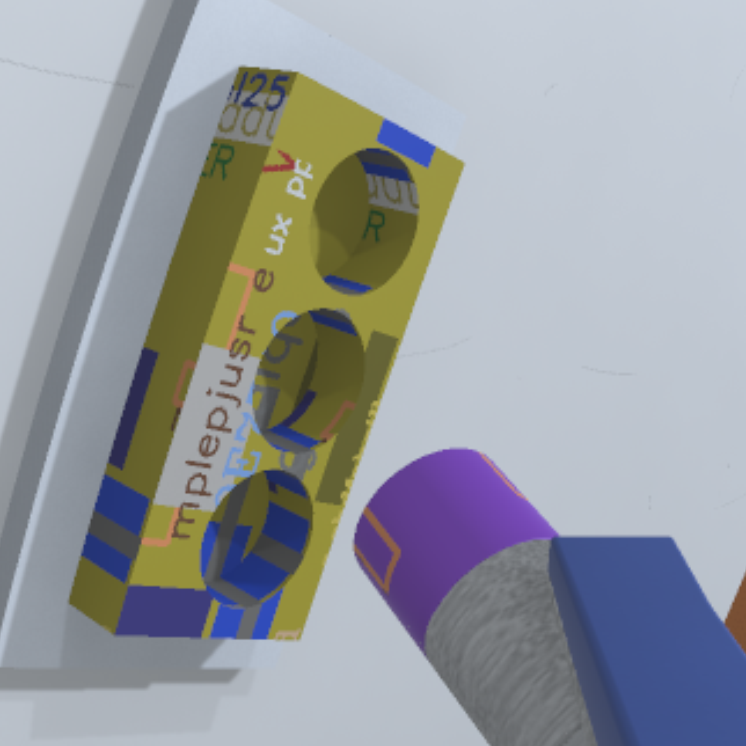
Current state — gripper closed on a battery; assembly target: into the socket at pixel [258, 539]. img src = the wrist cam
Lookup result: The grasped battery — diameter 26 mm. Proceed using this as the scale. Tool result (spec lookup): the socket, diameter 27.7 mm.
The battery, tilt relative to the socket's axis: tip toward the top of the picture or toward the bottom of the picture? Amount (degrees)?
20° up

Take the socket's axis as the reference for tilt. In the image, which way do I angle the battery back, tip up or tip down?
Tip down

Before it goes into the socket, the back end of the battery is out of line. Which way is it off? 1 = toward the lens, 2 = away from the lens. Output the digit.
1

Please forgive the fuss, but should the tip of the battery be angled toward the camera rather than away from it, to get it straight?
Yes

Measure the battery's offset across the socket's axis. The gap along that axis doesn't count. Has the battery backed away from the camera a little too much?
No

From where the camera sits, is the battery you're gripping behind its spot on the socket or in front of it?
In front
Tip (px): [427, 516]
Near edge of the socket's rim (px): [210, 518]
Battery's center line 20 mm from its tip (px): [496, 600]
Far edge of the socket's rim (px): [302, 559]
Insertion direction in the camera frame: [-0.73, -0.40, 0.56]
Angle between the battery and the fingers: 30°
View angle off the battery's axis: 51°
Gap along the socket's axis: 44.0 mm
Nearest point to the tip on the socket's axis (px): [432, 633]
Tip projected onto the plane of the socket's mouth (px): [244, 433]
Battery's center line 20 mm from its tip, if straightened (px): [529, 563]
